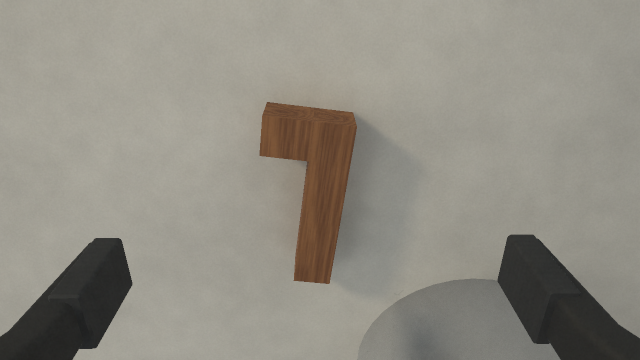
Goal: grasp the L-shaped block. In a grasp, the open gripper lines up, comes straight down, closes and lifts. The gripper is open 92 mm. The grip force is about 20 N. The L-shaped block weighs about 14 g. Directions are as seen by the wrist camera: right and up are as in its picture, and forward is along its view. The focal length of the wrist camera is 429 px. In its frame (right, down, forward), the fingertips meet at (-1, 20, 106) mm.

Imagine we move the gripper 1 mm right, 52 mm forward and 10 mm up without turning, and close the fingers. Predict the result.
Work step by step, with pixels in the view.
Open fingertips: (193, 208) and (443, 206)
Their height above the table: 25 mm
Way in: clear.
Between the pads: nothing. They close 8 mm short of it.
Answer: The fingers miss it, and close on air.

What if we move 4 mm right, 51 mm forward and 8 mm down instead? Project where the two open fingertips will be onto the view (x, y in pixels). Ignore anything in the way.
(200, 255) and (451, 253)

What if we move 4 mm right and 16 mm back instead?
(112, 278) and (553, 274)

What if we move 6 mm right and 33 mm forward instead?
(193, 242) and (477, 239)

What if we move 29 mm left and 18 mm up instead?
(10, 189) and (384, 187)

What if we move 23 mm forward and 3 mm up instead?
(162, 238) and (469, 235)

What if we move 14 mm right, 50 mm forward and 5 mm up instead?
(230, 222) and (482, 220)
